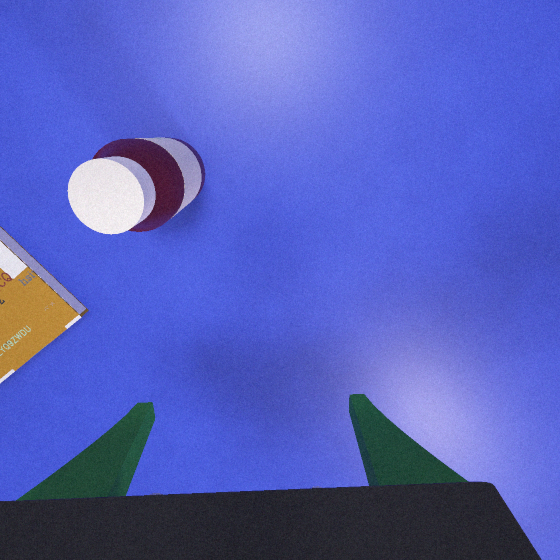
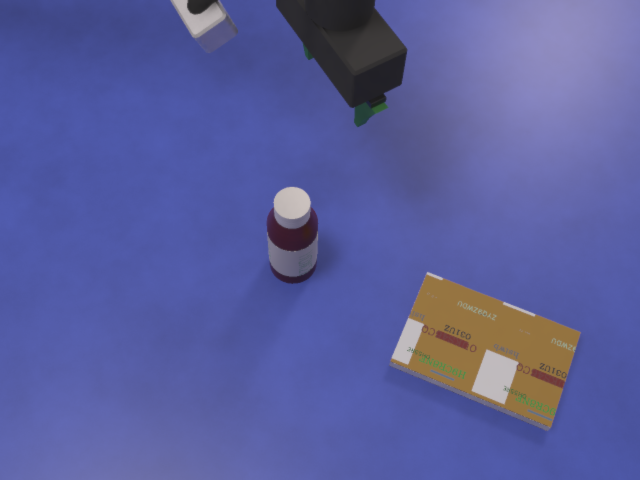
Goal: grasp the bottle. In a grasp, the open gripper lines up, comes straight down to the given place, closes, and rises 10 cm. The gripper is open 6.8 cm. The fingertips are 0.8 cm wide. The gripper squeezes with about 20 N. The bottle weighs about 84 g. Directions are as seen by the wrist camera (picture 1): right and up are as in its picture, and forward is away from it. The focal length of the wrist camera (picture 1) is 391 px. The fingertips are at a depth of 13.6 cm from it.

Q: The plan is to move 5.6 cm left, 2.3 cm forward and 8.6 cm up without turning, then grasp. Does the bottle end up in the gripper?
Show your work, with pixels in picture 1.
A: Open fingertips: [33, 178] and [200, 173]
Their height above the table: 8.8 cm
Way in: clear.
The fingers overlap it by 1.6 cm from their tips.
Width at the pads: 2.7 cm
Once gripped, the pads press on it about 10° from head-on.
Weight: about 84 g
Center of mass: [150, 180], 0.6 cm horizontally from the middle of where it's gripped
The pads can hold that.
Answer: Yes
